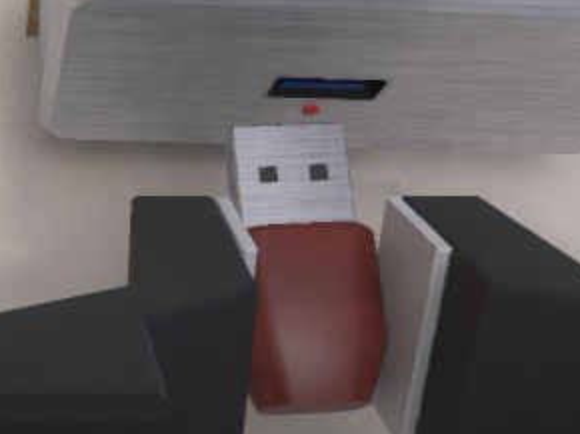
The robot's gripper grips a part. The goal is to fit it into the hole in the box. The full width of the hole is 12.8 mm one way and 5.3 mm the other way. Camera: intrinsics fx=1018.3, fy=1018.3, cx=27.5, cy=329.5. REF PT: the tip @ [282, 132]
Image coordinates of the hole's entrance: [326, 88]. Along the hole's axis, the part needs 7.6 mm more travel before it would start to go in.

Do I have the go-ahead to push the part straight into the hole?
Not yet. Swing the part's tail end 3° left, pivoting on its tip. Twist it 3° clockwise, as seen from its tail end. Shift the part 4.9 mm right and 6.8 mm to the far side. Then push it straight in.
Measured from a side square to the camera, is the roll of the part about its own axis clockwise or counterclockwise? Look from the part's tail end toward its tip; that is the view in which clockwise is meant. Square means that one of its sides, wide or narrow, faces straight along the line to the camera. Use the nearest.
Clockwise
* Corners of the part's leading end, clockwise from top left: [231, 125], [344, 120], [331, 138], [223, 142]
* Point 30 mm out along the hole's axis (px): [339, 345]
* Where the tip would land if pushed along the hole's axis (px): [279, 67]
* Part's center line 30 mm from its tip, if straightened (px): [294, 408]
